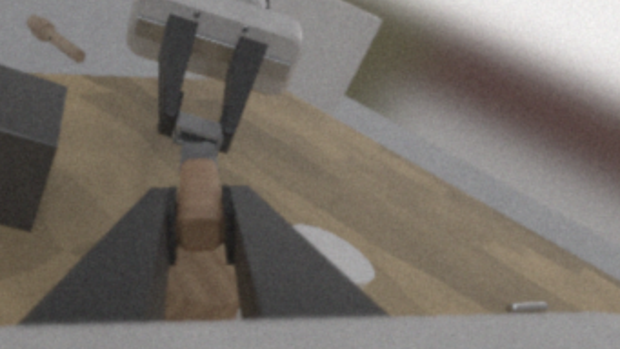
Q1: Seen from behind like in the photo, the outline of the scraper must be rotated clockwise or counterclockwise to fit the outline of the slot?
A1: clockwise
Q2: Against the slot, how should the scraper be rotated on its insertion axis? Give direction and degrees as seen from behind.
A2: Clockwise 18°
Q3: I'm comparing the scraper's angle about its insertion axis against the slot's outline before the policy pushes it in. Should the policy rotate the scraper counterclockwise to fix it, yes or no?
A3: No.
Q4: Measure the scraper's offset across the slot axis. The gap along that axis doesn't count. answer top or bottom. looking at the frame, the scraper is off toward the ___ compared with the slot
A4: top
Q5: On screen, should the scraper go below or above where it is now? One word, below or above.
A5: below
